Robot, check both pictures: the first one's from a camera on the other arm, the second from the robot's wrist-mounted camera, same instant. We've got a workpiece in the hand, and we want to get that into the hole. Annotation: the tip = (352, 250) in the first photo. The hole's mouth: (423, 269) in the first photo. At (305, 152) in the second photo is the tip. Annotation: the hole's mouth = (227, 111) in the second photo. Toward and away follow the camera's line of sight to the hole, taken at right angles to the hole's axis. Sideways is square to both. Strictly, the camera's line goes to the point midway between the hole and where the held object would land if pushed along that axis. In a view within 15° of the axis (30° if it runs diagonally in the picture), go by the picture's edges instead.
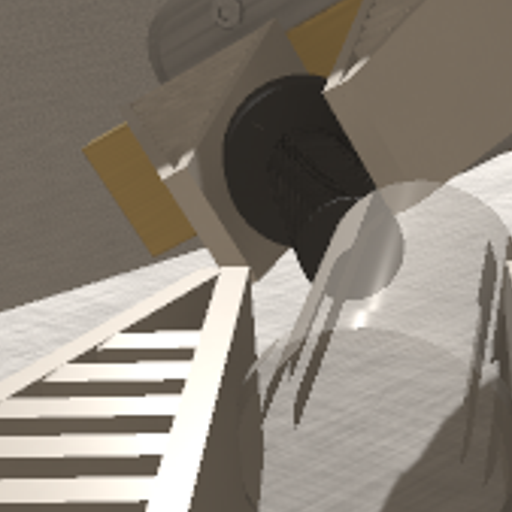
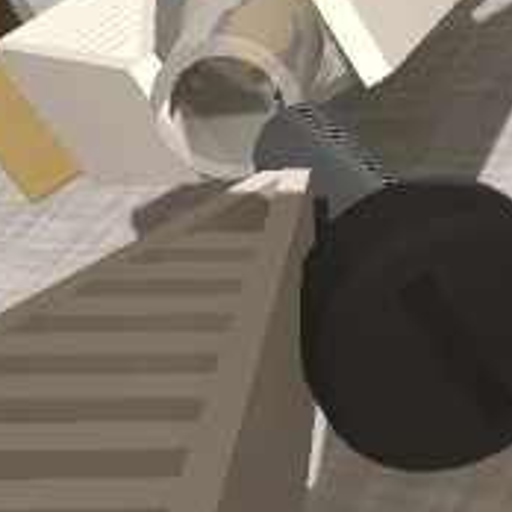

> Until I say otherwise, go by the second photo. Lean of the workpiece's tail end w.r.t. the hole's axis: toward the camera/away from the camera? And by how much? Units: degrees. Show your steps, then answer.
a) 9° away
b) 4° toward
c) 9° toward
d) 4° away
Tip at (305, 152)
30 mm back along its center line: (411, 289)
If it were straight, that would be at (264, 315)
The difference has a component of 58.7 px toward the camera
At about 12.53 px/mm, that's 58.7 / 12.53 = 4.7 mm
Its tail end leans asin(4.7 / 30) = 9° that way, so its tip points away from the camera
So: c
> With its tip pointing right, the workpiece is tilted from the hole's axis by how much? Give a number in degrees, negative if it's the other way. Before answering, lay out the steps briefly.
Tip at (305, 152)
30 mm back along its center line: (411, 289)
If it were straight, that would be at (264, 315)
The difference has a component of 130.6 px right
At about 14.28 px/mm, that's 130.6 / 14.28 = 9.1 mm
Its tail end leans asin(9.1 / 30) = 18° that way, so its tip points left
So: -18
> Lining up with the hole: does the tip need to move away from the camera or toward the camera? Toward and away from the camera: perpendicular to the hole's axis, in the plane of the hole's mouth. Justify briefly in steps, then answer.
The second photo: tip at (305, 152), hole at (227, 111)
The first photo: tip at (352, 250), hole at (423, 269)
Let g be the gap along the axis, d the offset away from the second photo's camera, and s the offset to the right in the second photo
s ≈ 8.1 mm
In the second photo it looks 0.5 mm out along the axis: 0.38 g + 0.92 d - 0.08 s = 0.5
In the first photo it looks -0.1 mm out along the axis: 0.45 g - 0.39 d - 0.81 s = -0.1
Solving: g = 11.4 mm, d = -3.4 mm
So: Away
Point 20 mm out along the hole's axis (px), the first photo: (449, 175)
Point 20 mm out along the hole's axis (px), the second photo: (191, 194)
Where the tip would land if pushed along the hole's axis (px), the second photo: (315, 109)
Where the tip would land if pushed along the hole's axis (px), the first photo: (329, 309)
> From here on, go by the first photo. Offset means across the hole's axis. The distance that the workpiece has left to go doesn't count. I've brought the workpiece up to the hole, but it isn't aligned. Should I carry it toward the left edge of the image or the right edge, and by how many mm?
The right edge, 6.2 mm
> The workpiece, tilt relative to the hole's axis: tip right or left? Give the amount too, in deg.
Right, 15°
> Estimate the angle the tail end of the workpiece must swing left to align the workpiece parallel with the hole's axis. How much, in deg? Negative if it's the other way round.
-15
